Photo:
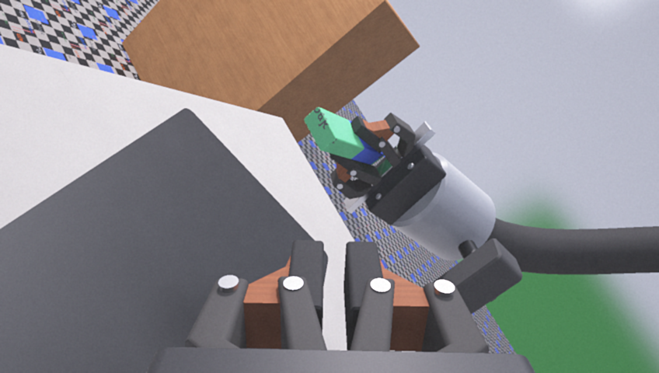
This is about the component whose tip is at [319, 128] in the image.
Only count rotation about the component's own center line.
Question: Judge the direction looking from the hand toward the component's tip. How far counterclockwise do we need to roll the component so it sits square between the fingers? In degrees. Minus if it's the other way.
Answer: -9

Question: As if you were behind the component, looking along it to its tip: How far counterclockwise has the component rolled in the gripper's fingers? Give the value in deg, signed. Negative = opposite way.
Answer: 9

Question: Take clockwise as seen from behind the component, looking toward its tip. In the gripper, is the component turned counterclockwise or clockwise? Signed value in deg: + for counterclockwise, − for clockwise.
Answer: 9

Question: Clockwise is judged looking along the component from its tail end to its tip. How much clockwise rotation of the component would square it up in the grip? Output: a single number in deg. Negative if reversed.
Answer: 9
